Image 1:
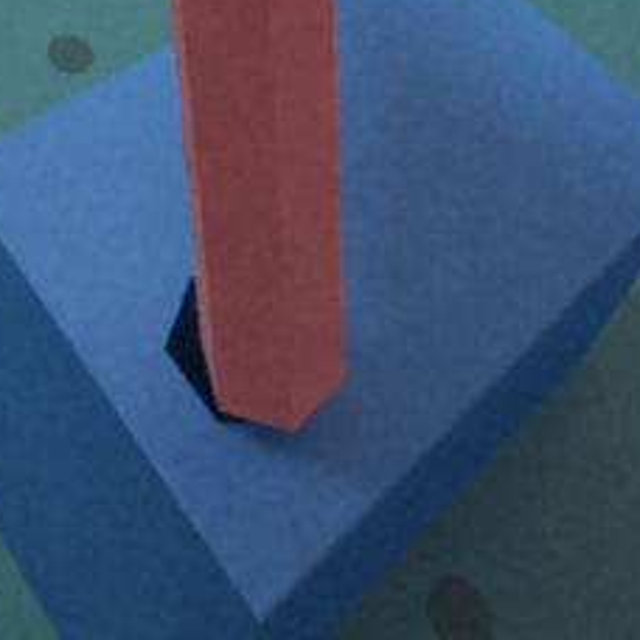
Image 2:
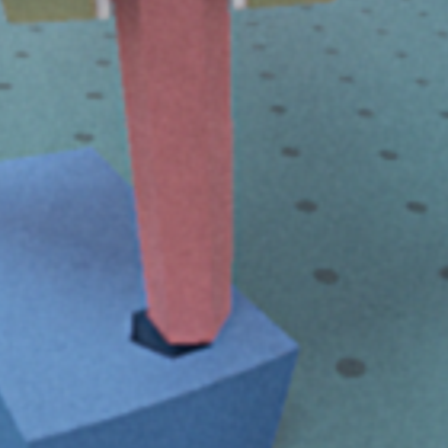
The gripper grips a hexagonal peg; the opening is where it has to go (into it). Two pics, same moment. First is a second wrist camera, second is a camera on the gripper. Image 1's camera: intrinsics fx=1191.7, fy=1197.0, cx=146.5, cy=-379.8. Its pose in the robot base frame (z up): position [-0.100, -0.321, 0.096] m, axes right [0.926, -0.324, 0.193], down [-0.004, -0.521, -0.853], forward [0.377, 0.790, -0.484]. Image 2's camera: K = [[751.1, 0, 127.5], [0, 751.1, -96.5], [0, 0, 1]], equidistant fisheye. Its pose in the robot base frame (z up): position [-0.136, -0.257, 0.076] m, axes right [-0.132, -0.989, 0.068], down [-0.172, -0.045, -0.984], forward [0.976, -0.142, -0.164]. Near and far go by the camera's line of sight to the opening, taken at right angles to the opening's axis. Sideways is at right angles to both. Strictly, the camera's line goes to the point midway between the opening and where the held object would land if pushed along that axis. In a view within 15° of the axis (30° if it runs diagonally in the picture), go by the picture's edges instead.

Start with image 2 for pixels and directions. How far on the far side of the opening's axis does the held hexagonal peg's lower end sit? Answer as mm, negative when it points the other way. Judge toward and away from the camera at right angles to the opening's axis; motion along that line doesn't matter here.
1.6
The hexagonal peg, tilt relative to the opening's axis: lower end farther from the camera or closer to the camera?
Farther
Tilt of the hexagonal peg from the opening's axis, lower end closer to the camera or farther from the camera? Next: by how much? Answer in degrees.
16° farther
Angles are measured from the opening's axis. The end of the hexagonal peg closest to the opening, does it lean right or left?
It leans right.
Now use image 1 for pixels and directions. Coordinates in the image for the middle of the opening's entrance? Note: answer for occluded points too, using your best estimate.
(243, 344)
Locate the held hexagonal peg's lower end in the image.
(271, 364)
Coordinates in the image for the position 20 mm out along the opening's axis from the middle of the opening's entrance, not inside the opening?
(309, 184)
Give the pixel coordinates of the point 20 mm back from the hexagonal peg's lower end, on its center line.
(259, 174)
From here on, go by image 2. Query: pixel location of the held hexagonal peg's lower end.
(190, 315)
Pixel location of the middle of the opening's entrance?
(171, 329)
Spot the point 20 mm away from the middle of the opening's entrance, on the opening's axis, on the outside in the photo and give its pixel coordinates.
(186, 212)
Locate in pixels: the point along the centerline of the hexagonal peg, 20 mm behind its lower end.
(185, 224)
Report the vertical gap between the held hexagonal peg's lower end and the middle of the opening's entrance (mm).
1.6
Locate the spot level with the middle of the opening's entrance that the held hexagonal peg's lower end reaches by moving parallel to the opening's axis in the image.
(188, 324)
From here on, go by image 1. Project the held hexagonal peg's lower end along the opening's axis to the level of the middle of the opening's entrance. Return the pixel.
(266, 375)
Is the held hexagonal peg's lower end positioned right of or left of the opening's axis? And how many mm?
2.5 mm right
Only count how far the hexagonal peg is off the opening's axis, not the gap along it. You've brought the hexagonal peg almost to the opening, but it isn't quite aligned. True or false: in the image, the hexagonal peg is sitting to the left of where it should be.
False
